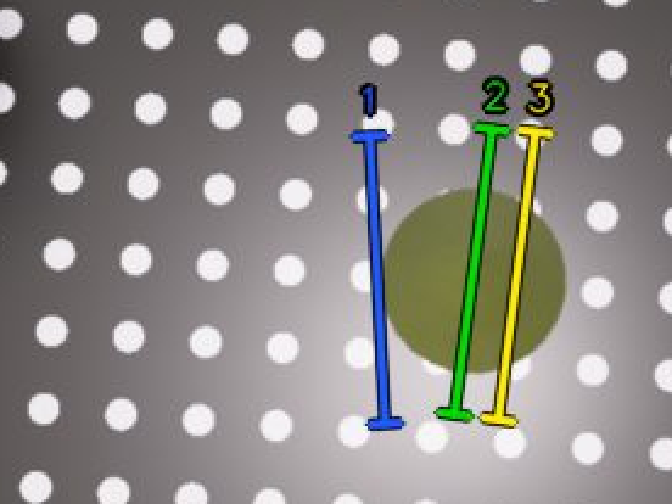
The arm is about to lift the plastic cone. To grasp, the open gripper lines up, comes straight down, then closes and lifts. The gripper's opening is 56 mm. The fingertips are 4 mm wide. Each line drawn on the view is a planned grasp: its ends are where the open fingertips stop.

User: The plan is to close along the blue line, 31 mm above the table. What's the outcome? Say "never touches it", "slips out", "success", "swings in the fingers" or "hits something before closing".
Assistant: never touches it
